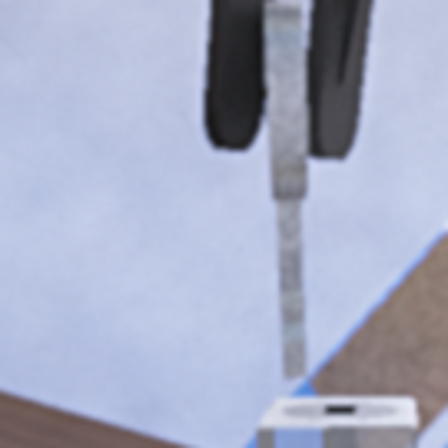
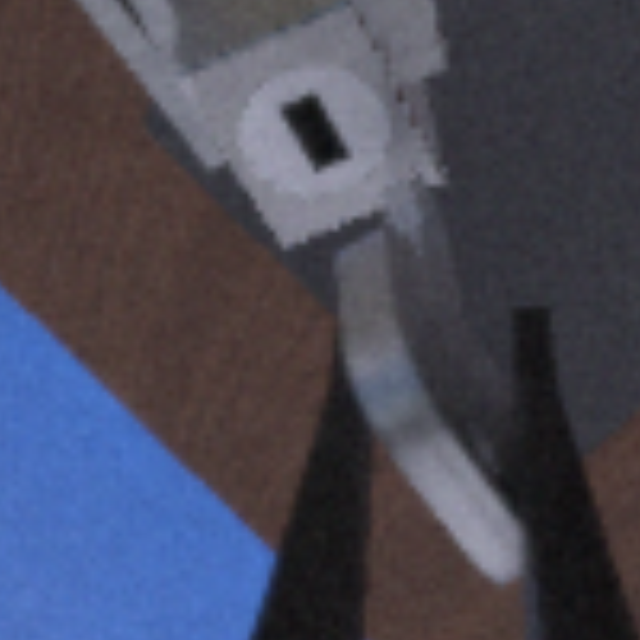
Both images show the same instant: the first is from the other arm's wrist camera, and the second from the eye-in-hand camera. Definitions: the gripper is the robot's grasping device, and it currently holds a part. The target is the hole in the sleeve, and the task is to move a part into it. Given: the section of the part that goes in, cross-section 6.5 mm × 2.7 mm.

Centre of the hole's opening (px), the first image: (340, 410)
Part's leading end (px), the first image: (295, 377)
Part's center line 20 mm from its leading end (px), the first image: (287, 197)
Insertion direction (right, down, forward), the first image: [0.00, 0.98, 0.20]
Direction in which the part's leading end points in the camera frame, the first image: [0.02, 0.95, 0.30]
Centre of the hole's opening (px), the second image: (315, 132)
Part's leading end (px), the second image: (408, 185)
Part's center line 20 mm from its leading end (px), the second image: (431, 313)
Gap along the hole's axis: 2.7 mm
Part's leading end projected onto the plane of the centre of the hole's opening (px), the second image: (405, 168)
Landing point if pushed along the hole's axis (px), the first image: (295, 401)
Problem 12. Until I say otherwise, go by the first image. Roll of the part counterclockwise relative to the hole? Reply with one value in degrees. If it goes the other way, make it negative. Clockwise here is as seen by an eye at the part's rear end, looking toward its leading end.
7
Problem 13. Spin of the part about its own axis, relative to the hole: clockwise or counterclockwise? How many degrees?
7° counterclockwise
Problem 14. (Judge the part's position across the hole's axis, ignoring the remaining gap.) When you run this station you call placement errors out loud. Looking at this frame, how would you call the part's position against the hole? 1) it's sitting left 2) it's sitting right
1
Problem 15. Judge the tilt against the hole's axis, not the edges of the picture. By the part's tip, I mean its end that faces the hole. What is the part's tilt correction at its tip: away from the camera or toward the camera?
The tip needs 6° toward the camera.
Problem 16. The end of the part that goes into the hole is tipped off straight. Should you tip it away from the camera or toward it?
toward
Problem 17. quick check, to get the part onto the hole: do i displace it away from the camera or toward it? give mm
toward the camera, 7.2 mm
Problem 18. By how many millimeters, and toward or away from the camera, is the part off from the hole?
7.2 mm away from the camera.
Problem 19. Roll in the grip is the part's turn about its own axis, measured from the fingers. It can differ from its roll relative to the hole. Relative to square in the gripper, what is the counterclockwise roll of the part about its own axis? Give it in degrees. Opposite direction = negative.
30
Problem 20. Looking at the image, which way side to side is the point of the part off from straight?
Right
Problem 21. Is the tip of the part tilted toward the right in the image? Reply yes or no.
yes
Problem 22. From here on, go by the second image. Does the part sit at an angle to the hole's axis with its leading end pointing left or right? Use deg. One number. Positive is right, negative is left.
1
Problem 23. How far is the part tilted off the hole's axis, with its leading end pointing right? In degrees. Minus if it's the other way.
1
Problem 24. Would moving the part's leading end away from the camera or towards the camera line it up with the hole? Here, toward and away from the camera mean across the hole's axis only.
Towards
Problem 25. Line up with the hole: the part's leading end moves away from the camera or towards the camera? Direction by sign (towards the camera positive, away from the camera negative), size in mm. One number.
4.9
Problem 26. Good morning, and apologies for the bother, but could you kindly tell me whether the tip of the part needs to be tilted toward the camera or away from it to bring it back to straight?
Toward
